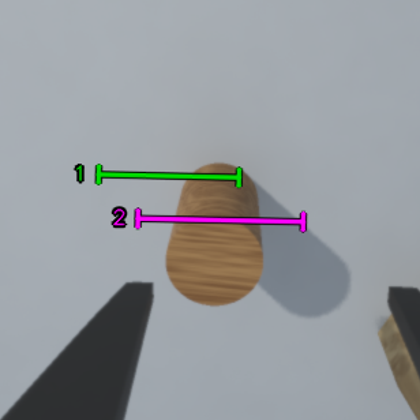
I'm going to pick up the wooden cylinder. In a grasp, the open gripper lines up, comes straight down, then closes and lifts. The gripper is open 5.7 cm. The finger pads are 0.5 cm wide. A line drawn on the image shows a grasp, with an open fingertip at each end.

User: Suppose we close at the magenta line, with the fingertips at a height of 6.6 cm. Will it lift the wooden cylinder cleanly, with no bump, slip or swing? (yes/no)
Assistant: no
